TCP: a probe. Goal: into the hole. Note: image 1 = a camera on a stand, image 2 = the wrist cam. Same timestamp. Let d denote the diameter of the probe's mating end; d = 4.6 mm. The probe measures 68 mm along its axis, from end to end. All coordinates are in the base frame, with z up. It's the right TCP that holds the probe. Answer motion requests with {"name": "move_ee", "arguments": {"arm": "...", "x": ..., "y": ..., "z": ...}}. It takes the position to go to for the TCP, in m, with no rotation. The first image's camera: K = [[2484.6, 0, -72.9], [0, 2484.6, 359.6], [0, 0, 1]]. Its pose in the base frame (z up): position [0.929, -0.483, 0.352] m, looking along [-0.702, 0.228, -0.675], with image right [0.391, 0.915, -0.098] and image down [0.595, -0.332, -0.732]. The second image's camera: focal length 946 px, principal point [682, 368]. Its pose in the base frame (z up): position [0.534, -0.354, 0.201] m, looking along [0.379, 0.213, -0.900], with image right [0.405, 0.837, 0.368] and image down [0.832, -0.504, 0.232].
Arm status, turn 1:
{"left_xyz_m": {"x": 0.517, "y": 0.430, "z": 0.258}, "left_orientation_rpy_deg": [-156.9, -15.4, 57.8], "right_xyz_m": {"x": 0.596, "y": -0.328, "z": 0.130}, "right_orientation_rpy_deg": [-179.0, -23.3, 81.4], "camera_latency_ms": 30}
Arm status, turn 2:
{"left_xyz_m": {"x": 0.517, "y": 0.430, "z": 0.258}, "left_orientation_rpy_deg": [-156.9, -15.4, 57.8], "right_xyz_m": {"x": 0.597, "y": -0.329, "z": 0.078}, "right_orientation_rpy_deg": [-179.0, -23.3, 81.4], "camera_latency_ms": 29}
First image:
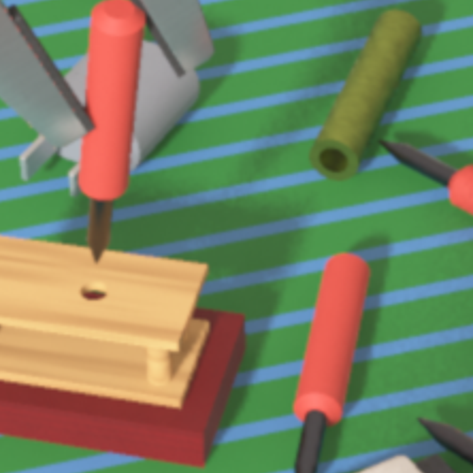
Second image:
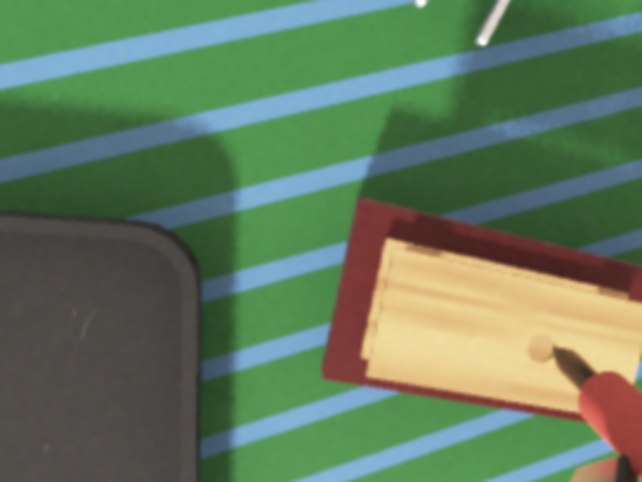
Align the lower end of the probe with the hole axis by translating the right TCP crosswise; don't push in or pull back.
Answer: {"name": "move_ee", "arguments": {"arm": "right", "x": 0.598, "y": -0.330, "z": 0.078}}
